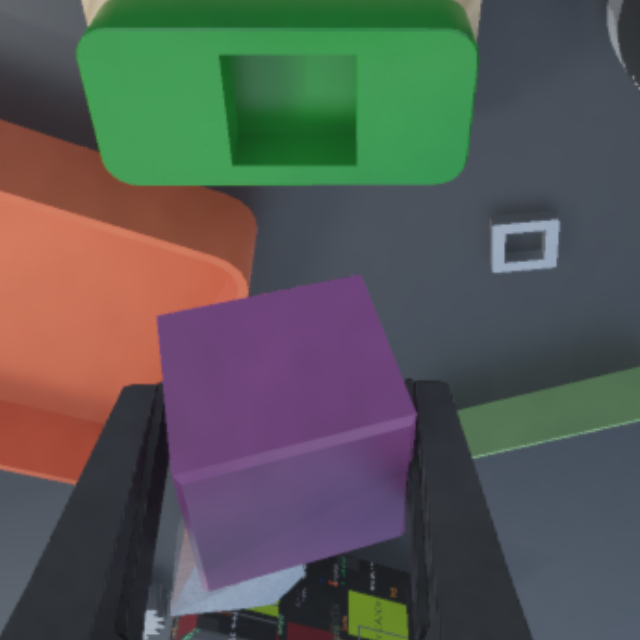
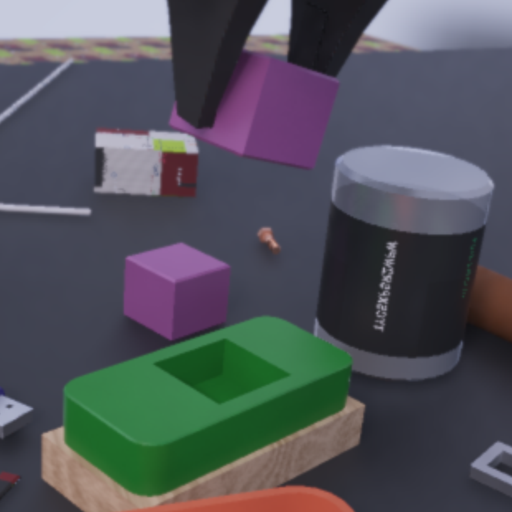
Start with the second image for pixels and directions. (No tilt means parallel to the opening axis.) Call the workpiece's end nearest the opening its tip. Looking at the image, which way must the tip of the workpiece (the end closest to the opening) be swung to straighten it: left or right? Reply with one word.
right
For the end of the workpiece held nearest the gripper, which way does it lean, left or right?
right
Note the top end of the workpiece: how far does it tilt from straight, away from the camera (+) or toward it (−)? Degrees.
10°
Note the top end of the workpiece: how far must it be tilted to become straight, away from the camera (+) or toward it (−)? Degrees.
-10°
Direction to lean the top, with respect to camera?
Toward the camera.
